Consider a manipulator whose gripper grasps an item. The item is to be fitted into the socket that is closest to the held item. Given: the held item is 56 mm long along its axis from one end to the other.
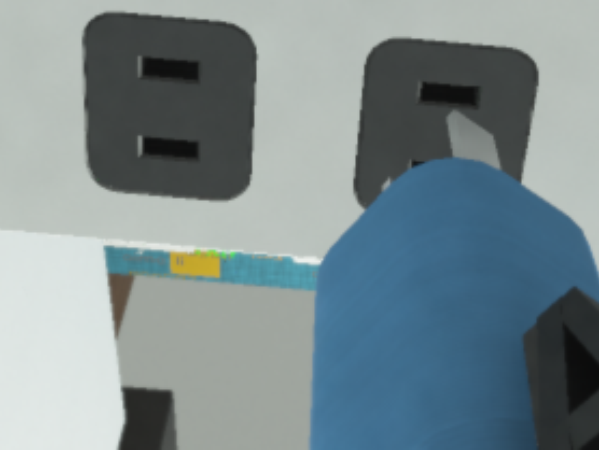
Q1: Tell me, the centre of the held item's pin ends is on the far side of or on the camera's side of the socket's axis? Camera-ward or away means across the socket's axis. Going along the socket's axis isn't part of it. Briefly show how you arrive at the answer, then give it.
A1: Tip at (436, 159), socket at (443, 135)
Gap along the axis ≈ 10.1 mm
Pushed straight in, it lands at (435, 114)
Its miss has a component of 20.5 px towards the camera
Scale that way ≈ 6.24 px/mm
Offset = 20.5 / 6.24 = 3.3 mm
So: camera's side

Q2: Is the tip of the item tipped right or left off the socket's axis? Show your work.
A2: Tip at (436, 159)
30 mm back along its center line: (462, 337)
If it were straight, that would be at (444, 339)
The difference has a component of 17.8 px right
At about 10.16 px/mm, that's 17.8 / 10.16 = 1.8 mm
Its rear end leans asin(1.8 / 30) = 3° that way, so its tip points left
So: left

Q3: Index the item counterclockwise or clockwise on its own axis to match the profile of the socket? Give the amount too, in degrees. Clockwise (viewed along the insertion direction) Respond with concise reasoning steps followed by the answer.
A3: Across its tip, its midline runs from (401, 196) to (473, 120)
Matched to the socket, that would run from (430, 205) to (443, 110)
So it's rolled about 34° clockwise
So: counterclockwise, 34 degrees

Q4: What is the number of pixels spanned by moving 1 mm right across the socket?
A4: 7.3
